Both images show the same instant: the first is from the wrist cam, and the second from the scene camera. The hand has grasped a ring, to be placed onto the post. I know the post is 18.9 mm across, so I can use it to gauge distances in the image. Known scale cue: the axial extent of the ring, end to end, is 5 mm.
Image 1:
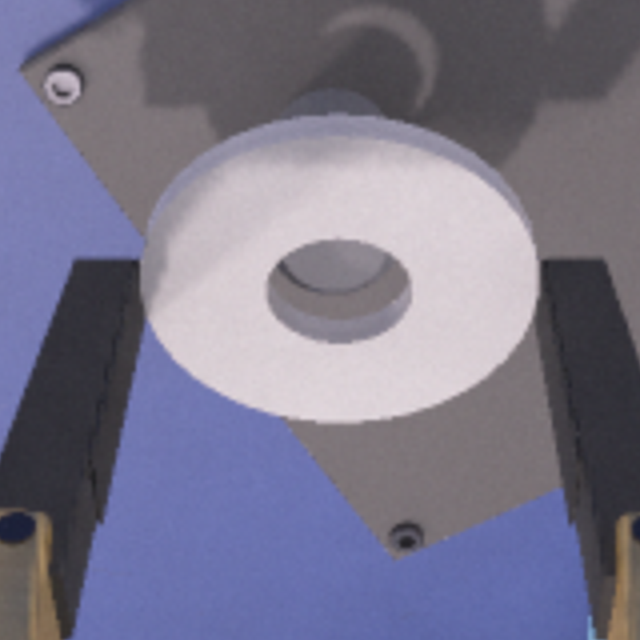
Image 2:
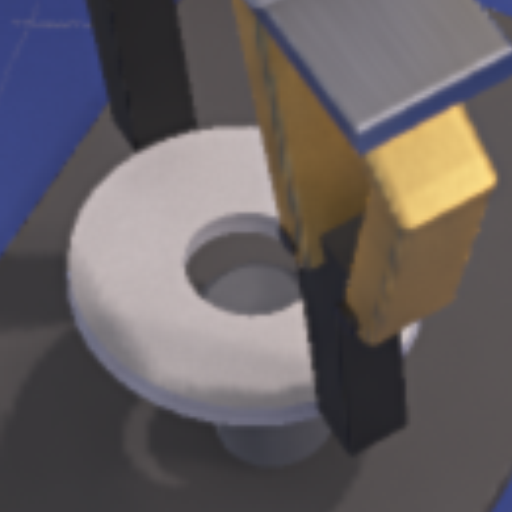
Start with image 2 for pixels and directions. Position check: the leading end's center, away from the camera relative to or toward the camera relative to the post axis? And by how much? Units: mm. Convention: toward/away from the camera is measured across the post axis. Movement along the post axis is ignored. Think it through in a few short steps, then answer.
Image 2: leading end at (247, 283), post at (252, 307)
Image 1: leading end at (339, 269), post at (333, 245)
Let g be the gap along the axis, d the offset away from image 2's camera, and s the offset to the right in image 2
s ≈ 0.1 mm
In image 2 it looks 3.7 mm out along the axis: 0.55 g + 0.84 d = 3.7
In image 1 it looks 0.7 mm across the axis (right is positive): 0.94 d - 0.33 s = 0.7
Solving: g = 5.5 mm, d = 0.8 mm
=> away, 0.8 mm
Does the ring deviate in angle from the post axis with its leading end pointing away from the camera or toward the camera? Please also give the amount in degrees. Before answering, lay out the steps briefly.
If it were straight, the ring would be seen about 34° from end-on
It's seen about 38° from end-on
Its tail end leans 38 - 34 = 4° away from the camera, so its leading end points toward the camera
=> toward, 4 degrees
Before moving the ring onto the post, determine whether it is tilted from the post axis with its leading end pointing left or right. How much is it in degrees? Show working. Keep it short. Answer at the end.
Leading end at (247, 283)
10 mm back along its center line: (252, 241)
If it were straight, that would be at (239, 246)
The difference has a component of 13.4 px right
At about 6.81 px/mm, that's 13.4 / 6.81 = 2.0 mm
Its tail end leans asin(2.0 / 10) = 12° that way, so its leading end points left
=> left, 12 degrees
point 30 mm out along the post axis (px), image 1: (335, 373)
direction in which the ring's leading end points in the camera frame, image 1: [-0.01, -0.61, 0.79]
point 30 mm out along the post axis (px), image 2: (228, 196)
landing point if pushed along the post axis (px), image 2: (252, 302)
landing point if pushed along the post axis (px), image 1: (339, 248)
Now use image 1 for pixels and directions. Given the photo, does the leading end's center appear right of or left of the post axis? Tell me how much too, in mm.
right, 0.7 mm
